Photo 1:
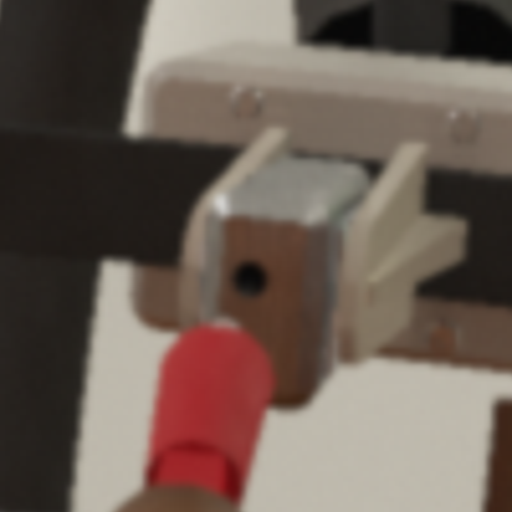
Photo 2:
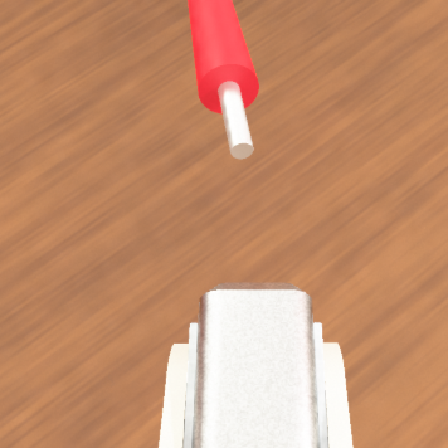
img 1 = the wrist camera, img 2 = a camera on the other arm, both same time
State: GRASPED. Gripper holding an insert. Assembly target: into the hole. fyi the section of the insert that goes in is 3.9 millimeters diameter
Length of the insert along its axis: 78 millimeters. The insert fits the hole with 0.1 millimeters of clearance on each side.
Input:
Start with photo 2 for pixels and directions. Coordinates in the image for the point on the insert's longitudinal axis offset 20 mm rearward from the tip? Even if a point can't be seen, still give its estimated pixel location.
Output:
[224, 71]

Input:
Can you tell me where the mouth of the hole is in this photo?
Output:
[264, 309]

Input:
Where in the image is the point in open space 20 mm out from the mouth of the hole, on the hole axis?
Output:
[263, 198]

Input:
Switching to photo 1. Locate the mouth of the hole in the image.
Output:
[250, 279]

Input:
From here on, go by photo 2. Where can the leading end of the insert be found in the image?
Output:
[242, 151]

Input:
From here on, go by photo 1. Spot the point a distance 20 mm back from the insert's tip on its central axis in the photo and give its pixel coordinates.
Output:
[212, 395]

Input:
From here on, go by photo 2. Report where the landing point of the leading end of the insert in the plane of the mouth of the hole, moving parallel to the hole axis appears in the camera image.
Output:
[240, 309]

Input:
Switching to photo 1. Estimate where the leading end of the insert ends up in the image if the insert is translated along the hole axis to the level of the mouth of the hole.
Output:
[279, 283]

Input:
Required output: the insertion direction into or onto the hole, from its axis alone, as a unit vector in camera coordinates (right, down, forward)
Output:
[0.13, -0.24, 0.96]

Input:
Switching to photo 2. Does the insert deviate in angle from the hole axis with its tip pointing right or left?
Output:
right

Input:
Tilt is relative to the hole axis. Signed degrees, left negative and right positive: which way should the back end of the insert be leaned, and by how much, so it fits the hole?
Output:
+10°

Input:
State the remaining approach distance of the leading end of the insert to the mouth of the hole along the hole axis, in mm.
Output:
29.9 mm

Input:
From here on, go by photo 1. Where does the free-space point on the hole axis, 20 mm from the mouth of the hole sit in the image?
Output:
[212, 313]

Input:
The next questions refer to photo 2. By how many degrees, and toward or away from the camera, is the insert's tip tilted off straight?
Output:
2 degrees, toward the camera.

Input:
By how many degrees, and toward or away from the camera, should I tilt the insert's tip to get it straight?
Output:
2 degrees, away from the camera.

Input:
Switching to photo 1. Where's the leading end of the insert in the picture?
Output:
[224, 338]

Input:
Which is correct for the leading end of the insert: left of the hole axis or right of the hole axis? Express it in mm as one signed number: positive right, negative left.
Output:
3.6

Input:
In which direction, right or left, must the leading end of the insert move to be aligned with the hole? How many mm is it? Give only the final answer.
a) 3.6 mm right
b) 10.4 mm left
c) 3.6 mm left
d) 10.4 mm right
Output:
c
